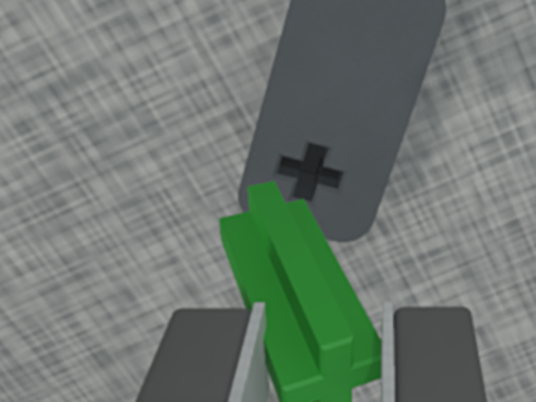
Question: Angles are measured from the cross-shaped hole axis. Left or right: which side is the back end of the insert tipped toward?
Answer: Right

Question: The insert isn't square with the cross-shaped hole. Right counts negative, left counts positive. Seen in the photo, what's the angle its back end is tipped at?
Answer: -23°

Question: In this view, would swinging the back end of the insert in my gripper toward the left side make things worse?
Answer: No

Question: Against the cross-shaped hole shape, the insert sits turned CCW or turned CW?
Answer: CCW

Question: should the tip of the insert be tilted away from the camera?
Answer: yes

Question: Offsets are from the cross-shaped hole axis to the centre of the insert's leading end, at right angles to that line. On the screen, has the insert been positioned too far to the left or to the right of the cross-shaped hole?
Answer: It has been positioned too far to the left.

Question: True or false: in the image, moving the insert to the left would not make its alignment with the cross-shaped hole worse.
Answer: False

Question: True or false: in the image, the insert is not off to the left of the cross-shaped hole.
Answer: False

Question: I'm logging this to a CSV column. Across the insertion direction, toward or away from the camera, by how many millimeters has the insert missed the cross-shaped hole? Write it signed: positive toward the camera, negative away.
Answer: 14

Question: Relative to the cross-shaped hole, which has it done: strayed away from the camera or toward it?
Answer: toward

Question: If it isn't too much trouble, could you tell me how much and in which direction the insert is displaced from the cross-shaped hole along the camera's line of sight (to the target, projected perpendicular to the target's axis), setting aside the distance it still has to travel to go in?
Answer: 14 mm toward the camera
